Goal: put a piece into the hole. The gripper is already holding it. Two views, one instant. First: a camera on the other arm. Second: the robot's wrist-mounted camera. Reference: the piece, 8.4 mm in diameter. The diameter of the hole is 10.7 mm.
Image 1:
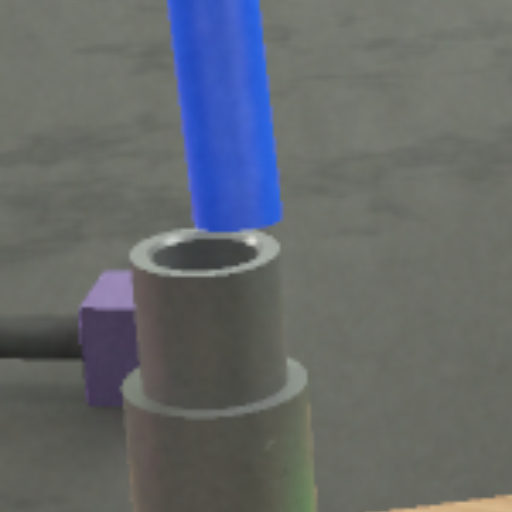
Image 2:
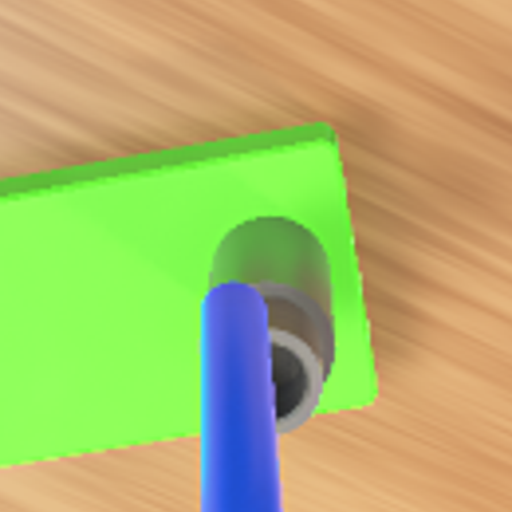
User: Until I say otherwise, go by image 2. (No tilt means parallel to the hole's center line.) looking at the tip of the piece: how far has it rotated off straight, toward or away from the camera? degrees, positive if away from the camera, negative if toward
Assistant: -5°
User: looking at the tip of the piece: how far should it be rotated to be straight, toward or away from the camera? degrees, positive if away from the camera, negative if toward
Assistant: +5°
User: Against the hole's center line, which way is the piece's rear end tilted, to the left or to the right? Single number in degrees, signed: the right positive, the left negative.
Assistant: +3
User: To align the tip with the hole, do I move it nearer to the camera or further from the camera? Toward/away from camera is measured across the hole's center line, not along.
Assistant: further
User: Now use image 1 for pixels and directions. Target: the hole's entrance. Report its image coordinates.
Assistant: [204, 251]
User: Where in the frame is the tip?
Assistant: [238, 221]
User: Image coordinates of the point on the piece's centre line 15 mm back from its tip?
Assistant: [220, 64]
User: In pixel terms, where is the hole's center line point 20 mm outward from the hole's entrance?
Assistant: [189, 55]
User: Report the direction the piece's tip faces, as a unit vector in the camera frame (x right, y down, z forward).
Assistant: [0.07, 0.93, 0.35]
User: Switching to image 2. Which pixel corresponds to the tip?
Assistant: [233, 314]
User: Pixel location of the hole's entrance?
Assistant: [266, 383]
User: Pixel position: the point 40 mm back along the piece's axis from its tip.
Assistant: [239, 464]
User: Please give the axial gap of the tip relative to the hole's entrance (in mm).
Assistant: 6.8 mm
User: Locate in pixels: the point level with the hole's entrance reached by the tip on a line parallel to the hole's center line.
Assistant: [235, 297]
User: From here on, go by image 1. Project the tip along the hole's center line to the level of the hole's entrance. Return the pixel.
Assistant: [243, 288]
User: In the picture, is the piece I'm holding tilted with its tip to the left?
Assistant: No
